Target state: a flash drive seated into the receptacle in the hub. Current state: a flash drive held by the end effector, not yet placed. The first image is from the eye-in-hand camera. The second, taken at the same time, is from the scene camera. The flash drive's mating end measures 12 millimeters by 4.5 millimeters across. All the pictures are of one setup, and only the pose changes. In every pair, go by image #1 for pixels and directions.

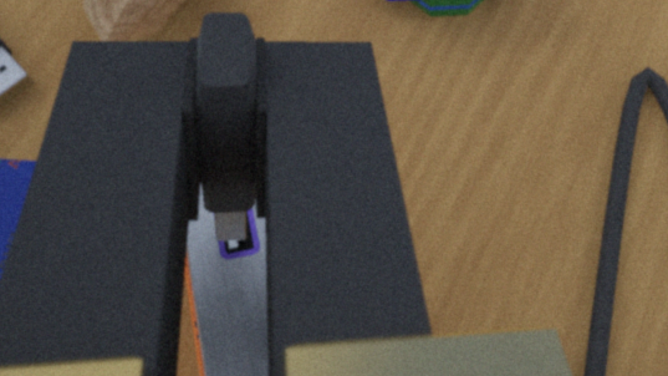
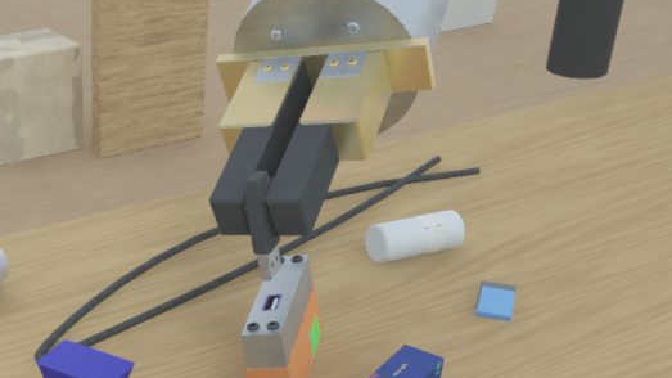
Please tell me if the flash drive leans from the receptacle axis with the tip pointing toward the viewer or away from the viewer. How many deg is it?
0 deg

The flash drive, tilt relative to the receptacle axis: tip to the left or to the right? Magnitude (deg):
right, 1 deg
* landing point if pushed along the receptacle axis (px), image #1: [230, 234]
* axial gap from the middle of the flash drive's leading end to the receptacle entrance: 11 mm

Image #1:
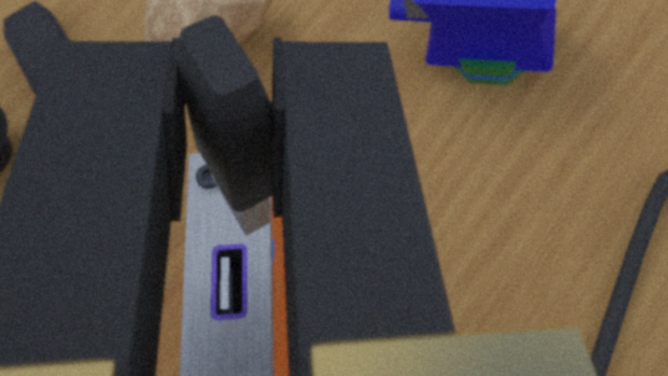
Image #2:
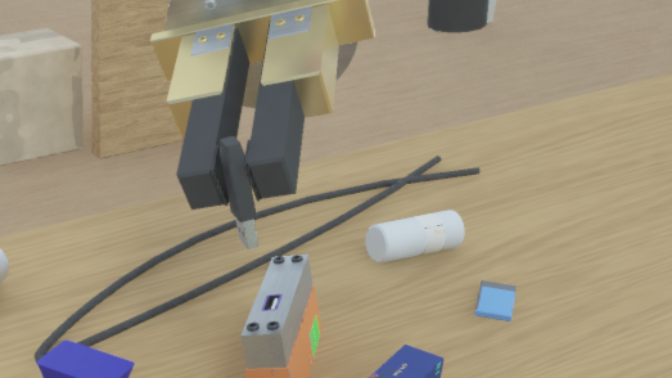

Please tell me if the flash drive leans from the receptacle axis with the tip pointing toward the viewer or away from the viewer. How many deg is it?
0 deg

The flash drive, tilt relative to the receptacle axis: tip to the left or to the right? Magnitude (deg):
0 deg
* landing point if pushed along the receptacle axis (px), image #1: [250, 260]
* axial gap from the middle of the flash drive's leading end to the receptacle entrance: 29 mm

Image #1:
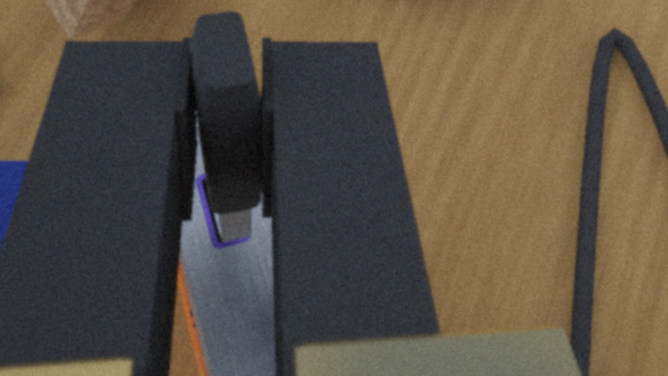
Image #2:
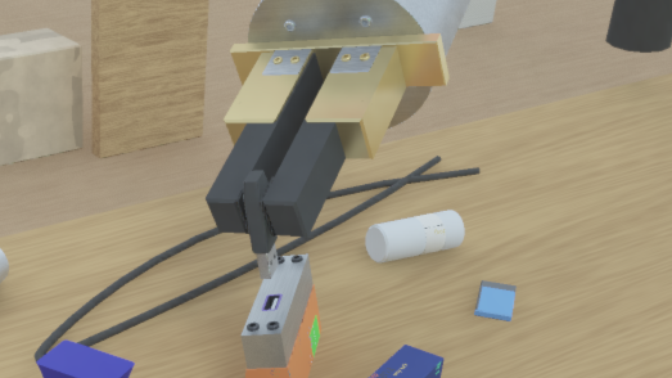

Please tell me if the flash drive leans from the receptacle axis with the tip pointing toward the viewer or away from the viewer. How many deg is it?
toward, 2 deg

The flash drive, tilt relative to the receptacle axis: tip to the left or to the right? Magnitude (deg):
right, 2 deg
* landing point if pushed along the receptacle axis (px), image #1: [230, 232]
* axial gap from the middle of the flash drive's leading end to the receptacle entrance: 11 mm

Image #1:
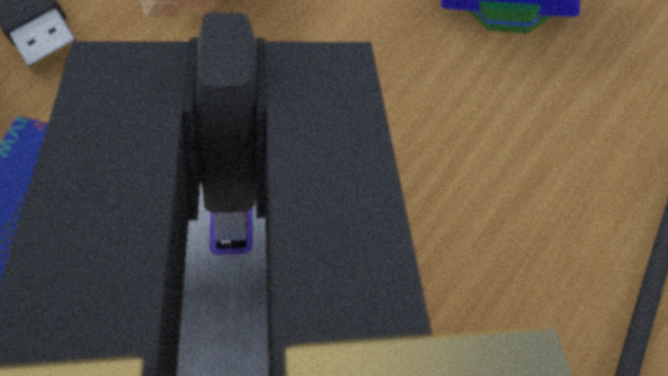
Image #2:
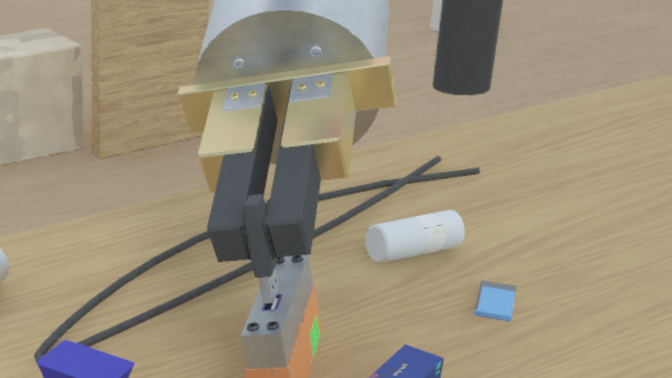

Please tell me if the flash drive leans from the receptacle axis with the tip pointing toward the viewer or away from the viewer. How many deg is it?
0 deg

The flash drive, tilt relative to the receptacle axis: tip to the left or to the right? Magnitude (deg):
0 deg
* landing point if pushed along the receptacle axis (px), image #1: [231, 212]
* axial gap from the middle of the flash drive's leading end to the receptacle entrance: 3 mm
